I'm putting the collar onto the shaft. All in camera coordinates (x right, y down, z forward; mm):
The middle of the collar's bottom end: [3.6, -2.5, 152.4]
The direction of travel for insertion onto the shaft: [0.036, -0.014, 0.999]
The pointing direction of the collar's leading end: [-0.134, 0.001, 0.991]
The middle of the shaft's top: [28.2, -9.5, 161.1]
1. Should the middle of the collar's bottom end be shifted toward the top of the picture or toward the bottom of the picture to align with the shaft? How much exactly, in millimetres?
7 mm up

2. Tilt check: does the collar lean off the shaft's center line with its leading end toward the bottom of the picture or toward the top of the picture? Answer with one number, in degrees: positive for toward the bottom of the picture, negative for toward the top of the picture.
1

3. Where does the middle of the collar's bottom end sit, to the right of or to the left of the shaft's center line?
left

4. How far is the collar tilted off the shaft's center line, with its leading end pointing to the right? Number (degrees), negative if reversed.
-10
